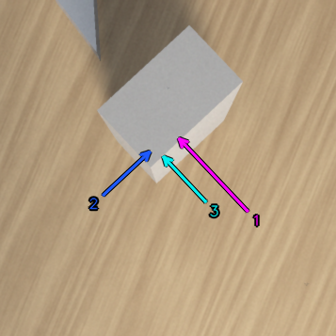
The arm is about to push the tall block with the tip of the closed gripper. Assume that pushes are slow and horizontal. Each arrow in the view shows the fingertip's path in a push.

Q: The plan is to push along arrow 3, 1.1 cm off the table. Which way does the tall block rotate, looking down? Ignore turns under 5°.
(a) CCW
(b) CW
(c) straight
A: b
